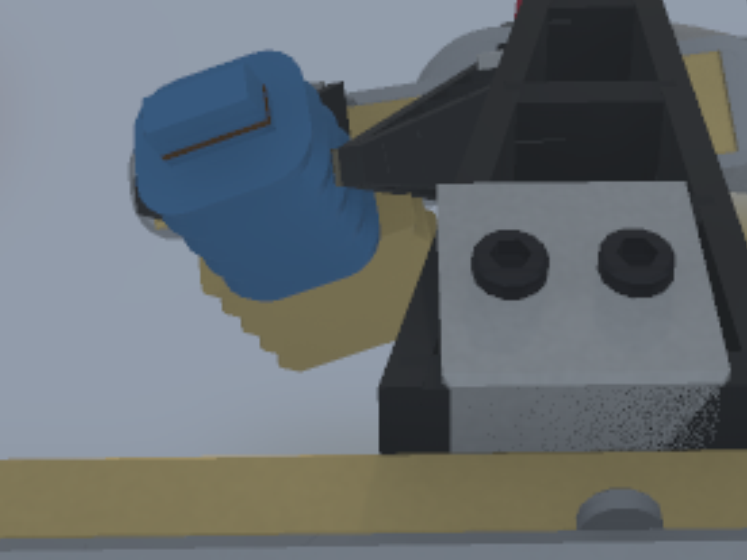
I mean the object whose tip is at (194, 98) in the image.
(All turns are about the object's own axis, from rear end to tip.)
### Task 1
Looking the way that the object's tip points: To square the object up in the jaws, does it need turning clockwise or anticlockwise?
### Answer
anticlockwise
